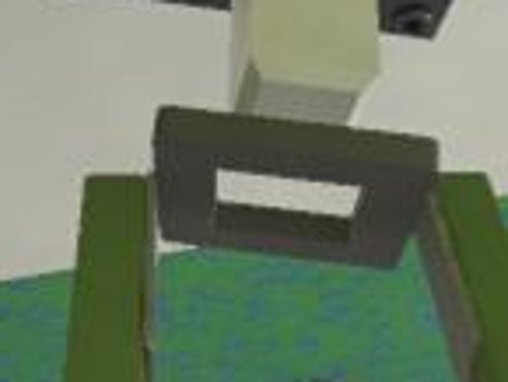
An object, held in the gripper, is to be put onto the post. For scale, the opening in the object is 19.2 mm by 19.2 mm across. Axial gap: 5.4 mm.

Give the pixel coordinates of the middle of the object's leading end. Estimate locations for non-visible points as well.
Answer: (288, 179)
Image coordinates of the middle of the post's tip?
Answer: (300, 115)
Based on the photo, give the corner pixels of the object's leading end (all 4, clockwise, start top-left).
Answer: (156, 101), (443, 136), (396, 243), (164, 214)
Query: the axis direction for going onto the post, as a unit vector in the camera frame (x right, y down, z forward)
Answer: [0.03, -0.84, 0.53]
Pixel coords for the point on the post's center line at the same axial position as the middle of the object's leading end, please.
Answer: (301, 149)
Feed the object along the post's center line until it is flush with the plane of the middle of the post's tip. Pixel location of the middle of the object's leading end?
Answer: (288, 146)
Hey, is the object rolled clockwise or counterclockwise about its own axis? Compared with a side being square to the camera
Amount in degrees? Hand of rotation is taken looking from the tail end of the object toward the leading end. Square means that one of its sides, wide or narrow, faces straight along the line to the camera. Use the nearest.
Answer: clockwise, 2°
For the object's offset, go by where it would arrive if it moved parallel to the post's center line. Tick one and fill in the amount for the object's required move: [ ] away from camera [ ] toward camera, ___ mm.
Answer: Toward camera, 7.2 mm
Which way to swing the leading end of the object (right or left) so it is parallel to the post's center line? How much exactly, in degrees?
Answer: left, 6°
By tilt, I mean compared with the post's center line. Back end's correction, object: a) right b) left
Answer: a
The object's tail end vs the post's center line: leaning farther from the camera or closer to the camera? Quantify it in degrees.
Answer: farther, 7°
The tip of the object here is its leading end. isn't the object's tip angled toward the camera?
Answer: yes
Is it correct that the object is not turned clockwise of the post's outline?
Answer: Yes
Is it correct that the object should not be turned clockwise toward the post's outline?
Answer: No
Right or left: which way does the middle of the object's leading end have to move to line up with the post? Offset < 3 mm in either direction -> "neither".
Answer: neither
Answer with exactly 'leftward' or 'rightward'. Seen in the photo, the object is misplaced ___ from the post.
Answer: leftward
